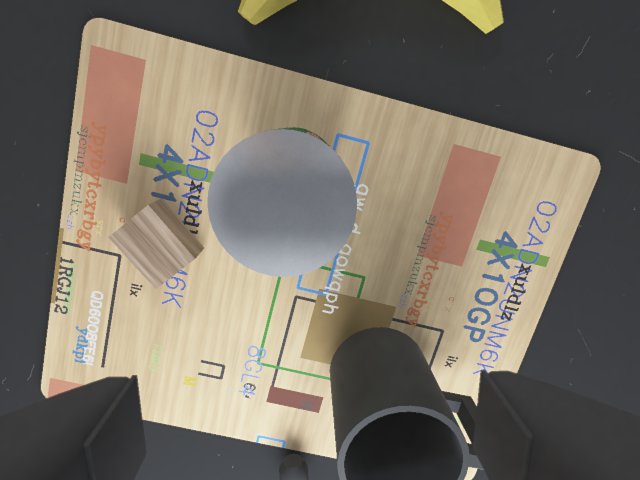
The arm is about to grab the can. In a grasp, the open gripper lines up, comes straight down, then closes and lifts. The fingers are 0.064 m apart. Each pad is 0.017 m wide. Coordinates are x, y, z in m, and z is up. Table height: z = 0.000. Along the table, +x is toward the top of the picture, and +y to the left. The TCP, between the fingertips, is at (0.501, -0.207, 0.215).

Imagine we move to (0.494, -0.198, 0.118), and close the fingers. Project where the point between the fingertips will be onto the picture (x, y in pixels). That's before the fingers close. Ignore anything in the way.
(286, 278)

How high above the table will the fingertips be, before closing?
0.118 m

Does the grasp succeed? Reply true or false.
false

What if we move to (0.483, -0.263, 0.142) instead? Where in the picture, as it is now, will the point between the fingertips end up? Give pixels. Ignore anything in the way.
(462, 327)

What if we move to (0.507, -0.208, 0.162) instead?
(314, 286)
